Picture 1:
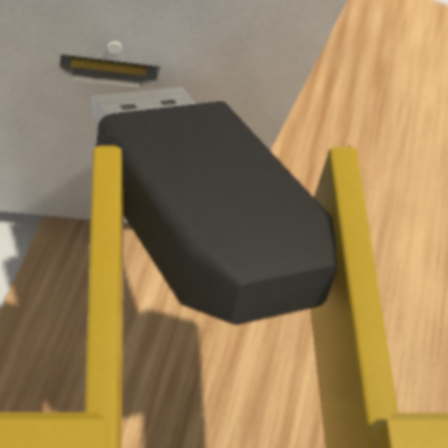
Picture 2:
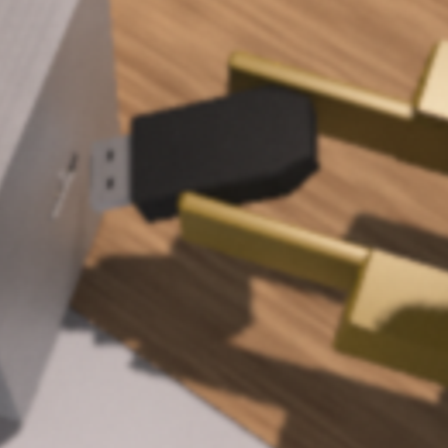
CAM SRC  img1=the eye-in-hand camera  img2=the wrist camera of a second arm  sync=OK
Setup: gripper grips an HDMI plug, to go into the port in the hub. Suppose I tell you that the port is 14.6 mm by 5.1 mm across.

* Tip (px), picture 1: (135, 103)
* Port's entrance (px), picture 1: (108, 72)
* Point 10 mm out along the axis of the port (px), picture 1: (107, 124)
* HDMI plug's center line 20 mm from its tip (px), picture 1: (194, 179)
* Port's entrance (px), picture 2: (63, 188)
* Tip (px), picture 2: (94, 179)
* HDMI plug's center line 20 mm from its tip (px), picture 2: (193, 159)
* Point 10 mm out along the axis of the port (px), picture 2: (113, 203)
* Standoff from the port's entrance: 4.6 mm
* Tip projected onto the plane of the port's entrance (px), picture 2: (71, 173)
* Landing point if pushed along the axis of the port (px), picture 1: (135, 80)
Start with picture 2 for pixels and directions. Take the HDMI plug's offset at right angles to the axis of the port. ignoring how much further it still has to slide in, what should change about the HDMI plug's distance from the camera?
make it closer
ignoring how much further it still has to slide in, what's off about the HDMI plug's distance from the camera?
it's too far
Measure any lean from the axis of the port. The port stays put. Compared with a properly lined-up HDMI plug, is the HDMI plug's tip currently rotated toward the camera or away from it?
The tip is rotated 10° away from the camera.
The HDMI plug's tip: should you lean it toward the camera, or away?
toward
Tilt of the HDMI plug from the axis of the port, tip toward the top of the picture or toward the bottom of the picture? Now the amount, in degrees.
Down, 26 degrees
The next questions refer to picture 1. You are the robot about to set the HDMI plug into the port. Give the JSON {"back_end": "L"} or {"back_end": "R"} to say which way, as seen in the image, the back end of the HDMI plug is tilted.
{"back_end": "R"}
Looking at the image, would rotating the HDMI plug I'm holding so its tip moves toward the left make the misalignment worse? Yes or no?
Yes
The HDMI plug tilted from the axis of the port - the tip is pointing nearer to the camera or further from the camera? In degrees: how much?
Further, 17 degrees
